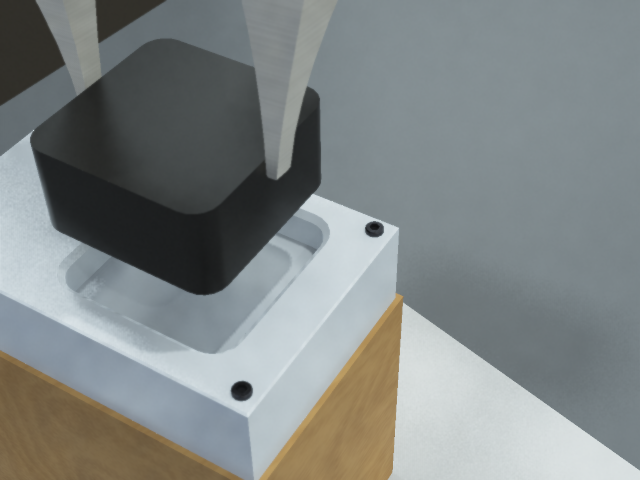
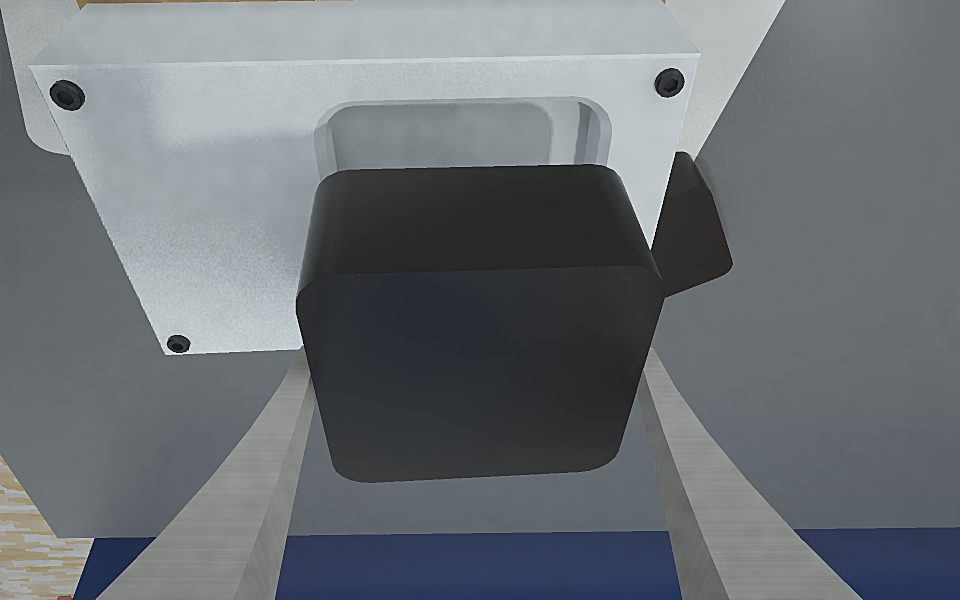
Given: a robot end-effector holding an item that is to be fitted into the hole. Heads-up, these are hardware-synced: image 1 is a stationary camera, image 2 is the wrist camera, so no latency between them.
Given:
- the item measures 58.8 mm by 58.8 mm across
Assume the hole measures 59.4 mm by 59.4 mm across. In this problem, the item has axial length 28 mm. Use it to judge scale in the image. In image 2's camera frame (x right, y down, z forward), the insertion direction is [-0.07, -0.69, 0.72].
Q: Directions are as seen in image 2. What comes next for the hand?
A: It's lined up and straight, so slide it straight in.
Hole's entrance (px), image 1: x=195, y=251
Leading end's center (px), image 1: x=188, y=197
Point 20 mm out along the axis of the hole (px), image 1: x=189, y=201
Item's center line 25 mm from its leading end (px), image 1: x=179, y=128
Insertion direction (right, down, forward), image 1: [0.01, 0.72, 0.70]
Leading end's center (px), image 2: x=470, y=285
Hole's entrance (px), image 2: x=464, y=223
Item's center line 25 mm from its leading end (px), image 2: x=478, y=376
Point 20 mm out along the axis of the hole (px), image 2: x=470, y=280
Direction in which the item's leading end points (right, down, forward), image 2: [-0.07, -0.69, 0.72]
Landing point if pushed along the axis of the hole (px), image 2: x=464, y=224
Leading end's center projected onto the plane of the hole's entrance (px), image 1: x=195, y=251
